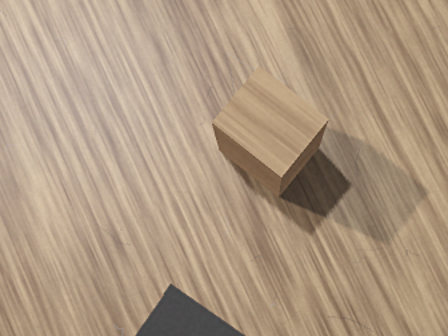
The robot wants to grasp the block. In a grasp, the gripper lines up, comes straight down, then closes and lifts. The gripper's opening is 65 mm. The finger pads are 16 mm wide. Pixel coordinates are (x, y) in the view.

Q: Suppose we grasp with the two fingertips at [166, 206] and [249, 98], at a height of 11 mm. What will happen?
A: A finger hits the block on the way in.
